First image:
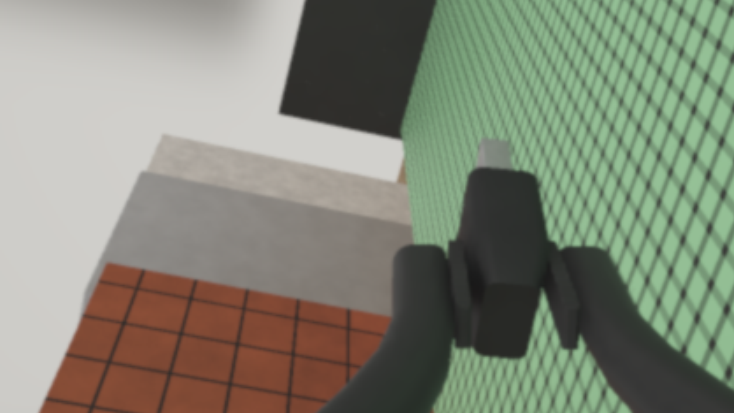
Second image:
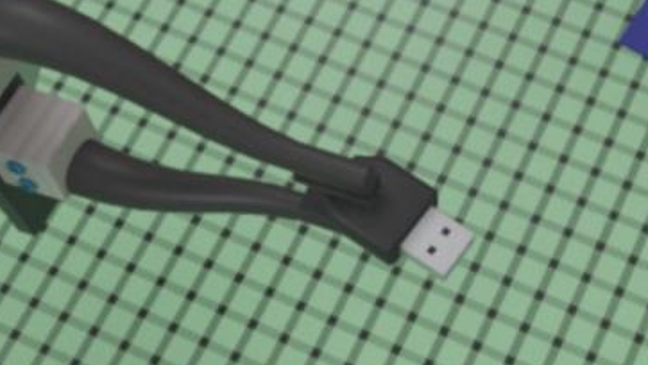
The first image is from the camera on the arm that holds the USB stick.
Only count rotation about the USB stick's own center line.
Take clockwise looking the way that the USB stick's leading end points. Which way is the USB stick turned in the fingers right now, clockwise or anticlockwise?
clockwise
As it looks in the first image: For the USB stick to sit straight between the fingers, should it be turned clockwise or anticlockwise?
anticlockwise
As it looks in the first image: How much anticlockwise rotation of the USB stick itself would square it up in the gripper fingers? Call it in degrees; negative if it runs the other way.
5.7
